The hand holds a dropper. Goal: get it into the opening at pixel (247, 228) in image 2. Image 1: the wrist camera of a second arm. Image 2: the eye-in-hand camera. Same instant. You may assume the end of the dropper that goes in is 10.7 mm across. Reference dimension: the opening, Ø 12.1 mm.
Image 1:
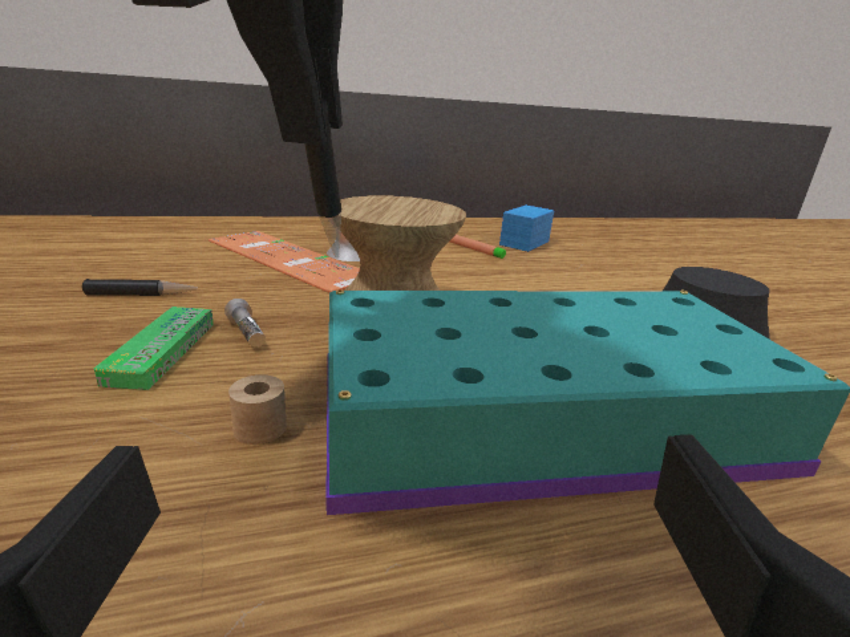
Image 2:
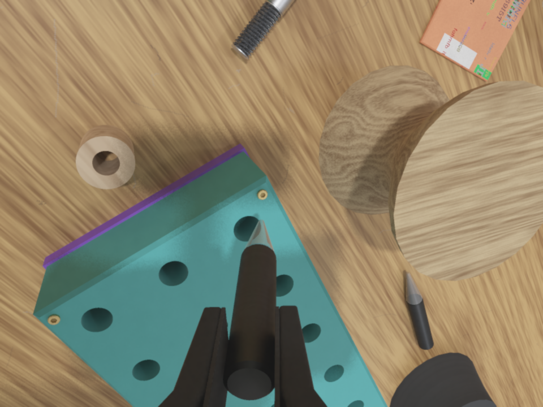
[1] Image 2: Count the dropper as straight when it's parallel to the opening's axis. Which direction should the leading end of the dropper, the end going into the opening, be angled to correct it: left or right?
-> left

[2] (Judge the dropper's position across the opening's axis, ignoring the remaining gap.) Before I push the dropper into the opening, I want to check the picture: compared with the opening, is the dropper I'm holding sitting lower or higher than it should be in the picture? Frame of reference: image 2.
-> higher
